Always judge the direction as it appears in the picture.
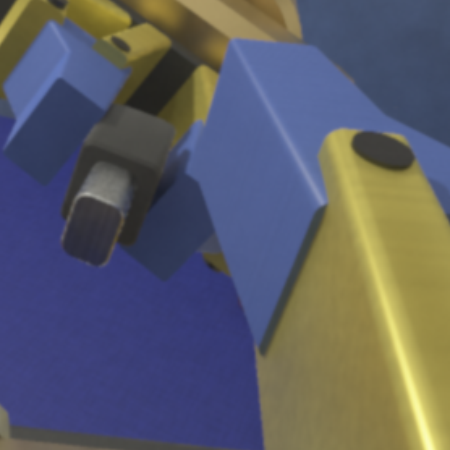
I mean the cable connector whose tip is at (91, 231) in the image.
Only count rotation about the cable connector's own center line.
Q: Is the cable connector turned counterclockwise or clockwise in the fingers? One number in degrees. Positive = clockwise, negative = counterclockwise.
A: -18
